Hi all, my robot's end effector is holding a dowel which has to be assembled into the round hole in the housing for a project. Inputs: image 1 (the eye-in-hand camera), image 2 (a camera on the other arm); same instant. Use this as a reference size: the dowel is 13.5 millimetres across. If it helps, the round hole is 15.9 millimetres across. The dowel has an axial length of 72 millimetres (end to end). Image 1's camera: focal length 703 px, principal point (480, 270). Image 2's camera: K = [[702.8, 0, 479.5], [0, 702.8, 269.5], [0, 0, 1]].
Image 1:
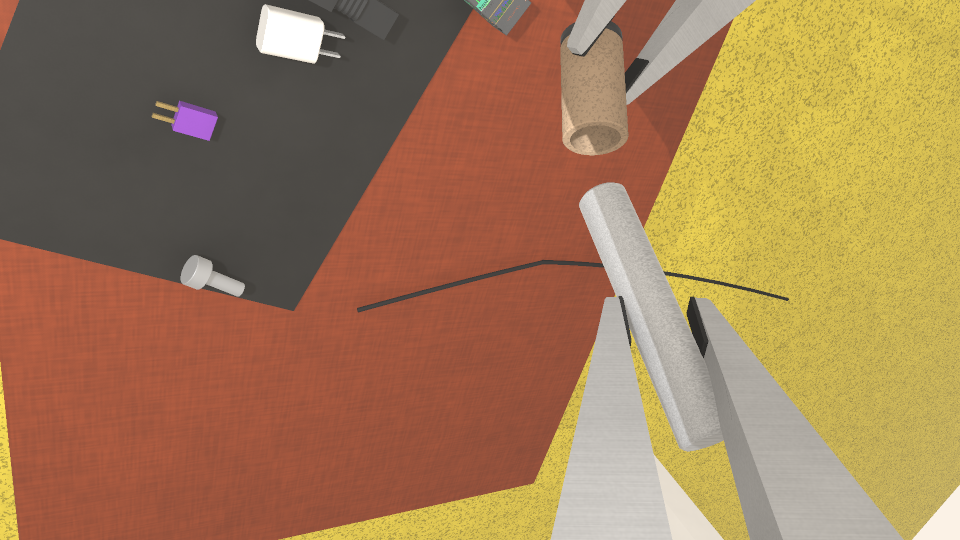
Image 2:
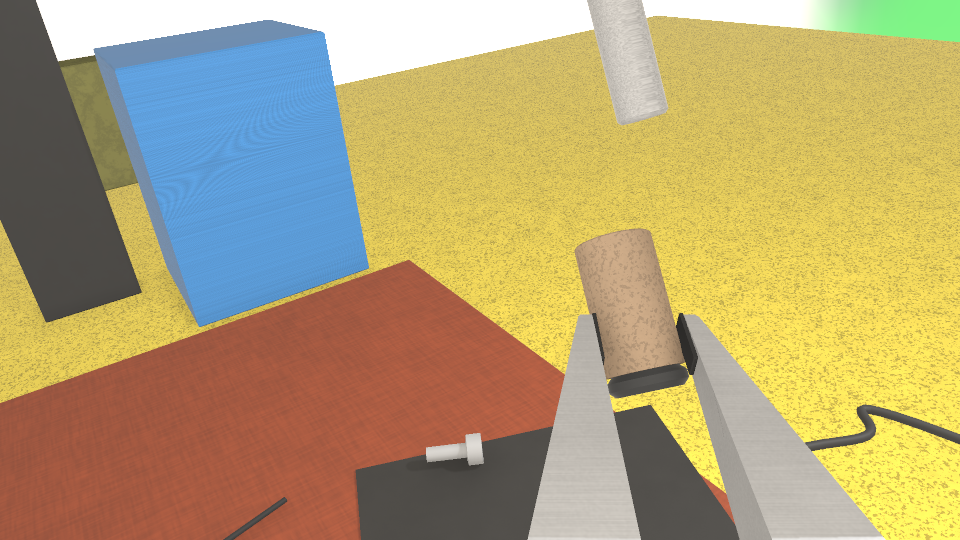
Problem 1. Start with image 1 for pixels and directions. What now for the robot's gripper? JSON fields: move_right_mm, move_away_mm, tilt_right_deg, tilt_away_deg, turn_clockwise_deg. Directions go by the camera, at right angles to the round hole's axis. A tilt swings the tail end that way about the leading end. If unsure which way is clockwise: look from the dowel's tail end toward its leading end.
{"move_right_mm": -1.0, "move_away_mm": 16.6, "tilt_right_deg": -18, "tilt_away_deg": 5, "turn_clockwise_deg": 0}
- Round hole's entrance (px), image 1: (595, 139)
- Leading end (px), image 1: (601, 195)
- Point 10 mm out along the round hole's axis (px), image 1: (596, 167)
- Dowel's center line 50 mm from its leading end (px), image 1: (671, 356)
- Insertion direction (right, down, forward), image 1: [0.02, -0.93, 0.36]
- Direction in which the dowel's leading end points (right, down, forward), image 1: [-0.26, -0.84, 0.48]
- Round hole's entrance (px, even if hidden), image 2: (611, 241)
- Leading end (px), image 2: (643, 118)
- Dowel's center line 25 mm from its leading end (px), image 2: (620, 24)
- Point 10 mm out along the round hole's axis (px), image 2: (603, 205)
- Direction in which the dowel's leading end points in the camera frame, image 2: [0.26, 0.96, 0.10]
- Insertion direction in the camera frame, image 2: [0.20, 0.96, -0.22]
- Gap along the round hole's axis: 29 mm
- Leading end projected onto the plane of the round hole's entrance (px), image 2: (671, 220)
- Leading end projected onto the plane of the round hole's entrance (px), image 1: (597, 108)
